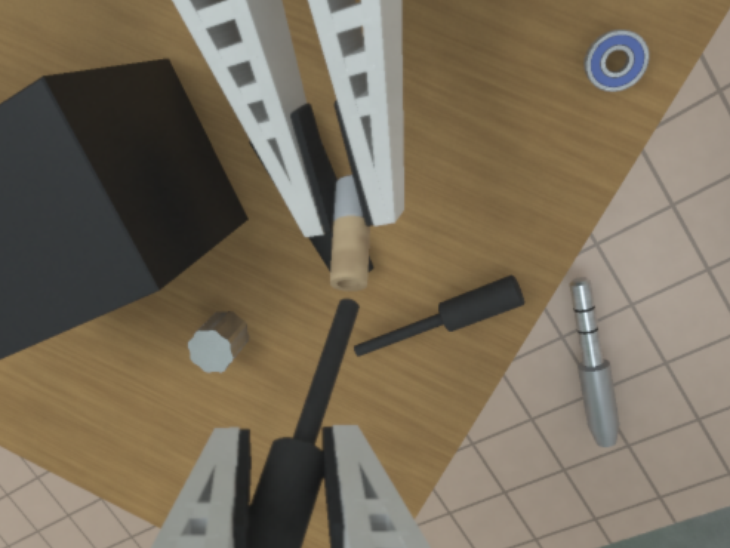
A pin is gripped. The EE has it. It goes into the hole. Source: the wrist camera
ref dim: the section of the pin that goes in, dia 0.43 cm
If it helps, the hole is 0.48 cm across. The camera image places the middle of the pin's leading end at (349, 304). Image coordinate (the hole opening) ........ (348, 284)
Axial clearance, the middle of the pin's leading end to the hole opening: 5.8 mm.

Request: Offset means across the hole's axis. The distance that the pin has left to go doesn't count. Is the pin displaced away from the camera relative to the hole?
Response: No

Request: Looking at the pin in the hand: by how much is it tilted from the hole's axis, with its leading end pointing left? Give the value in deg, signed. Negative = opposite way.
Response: -13

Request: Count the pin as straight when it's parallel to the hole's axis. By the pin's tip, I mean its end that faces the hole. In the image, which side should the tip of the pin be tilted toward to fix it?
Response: Left

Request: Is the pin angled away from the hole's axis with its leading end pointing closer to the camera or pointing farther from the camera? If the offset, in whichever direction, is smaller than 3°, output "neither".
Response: Farther

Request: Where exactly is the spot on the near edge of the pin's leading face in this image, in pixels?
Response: (350, 298)

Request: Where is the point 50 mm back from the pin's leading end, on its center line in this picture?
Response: (272, 536)

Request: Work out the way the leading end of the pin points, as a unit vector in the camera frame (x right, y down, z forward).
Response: [0.31, -0.81, 0.49]

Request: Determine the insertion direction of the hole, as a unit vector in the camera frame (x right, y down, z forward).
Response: [0.08, -0.95, 0.30]

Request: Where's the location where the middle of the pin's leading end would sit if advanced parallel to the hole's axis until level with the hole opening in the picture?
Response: (350, 278)
